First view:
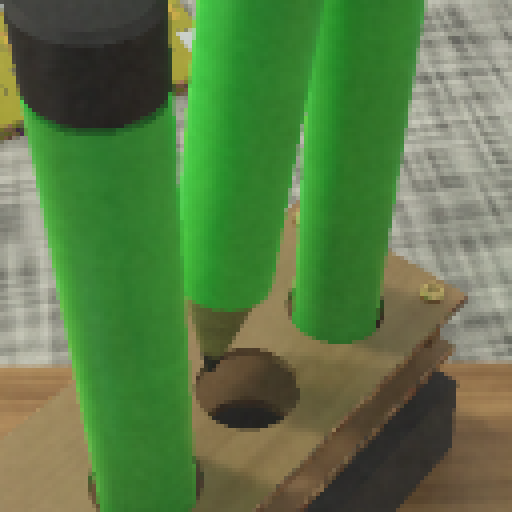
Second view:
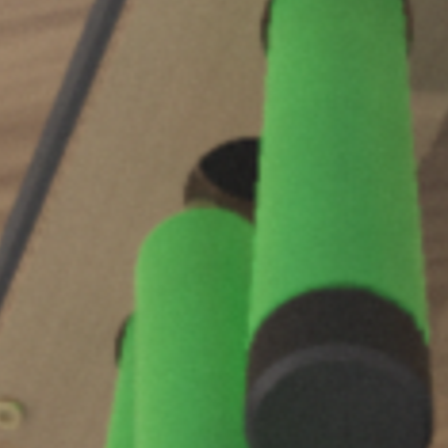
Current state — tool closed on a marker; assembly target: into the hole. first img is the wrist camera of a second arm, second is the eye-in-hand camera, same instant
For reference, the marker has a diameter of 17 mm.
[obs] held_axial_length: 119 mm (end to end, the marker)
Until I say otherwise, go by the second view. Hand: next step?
Tilt the marker's tail end 5° to the left and 6° away from the viewer, pivoting on its leading end. Shift the marker 7.6 mm to the right. Then guide it straight in.
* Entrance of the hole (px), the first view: (247, 387)
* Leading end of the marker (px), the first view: (210, 369)
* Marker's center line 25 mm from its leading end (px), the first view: (224, 266)
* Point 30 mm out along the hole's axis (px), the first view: (249, 271)
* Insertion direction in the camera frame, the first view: [-0.09, 0.59, 0.81]
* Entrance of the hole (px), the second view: (255, 200)
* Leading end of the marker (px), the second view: (199, 200)
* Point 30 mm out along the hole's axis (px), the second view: (247, 314)
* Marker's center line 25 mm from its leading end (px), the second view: (205, 277)
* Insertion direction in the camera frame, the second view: [0.11, -0.51, 0.85]
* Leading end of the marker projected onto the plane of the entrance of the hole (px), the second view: (200, 194)
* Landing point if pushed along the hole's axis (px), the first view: (210, 374)
